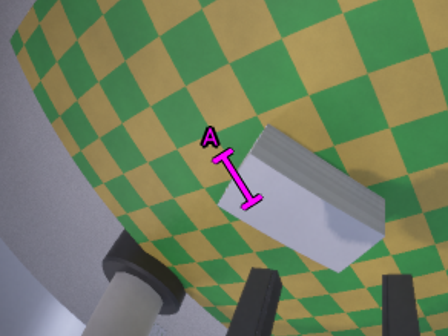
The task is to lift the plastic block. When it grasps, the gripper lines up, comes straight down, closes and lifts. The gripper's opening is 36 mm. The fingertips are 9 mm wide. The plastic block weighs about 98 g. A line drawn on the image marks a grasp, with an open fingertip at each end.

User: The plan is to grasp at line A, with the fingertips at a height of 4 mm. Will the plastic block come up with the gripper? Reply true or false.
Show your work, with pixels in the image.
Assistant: Open fingertips: (222, 155) and (251, 202)
Way in: clear.
The fingers overlap it by 26 mm from their tips.
They only catch its edge, so the first finger pushes it aside.
Answer: false
